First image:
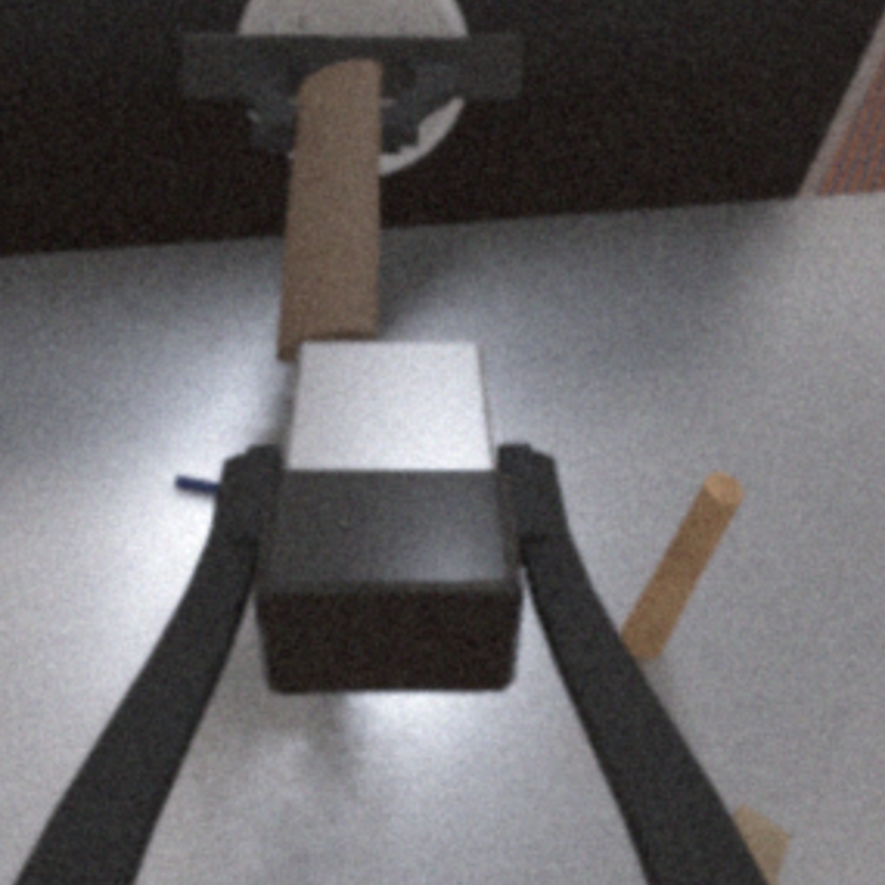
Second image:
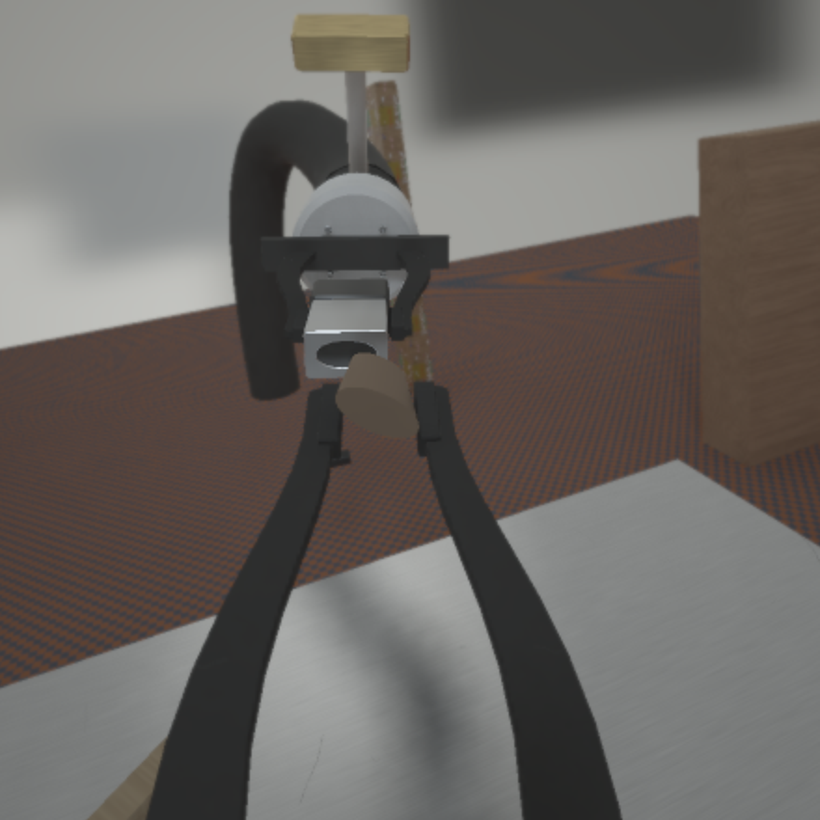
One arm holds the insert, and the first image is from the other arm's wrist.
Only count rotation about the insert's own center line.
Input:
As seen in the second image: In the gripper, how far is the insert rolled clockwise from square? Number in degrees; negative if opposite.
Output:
25

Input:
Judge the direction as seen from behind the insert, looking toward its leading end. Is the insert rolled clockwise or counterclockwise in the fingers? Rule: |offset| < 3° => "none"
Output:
Clockwise
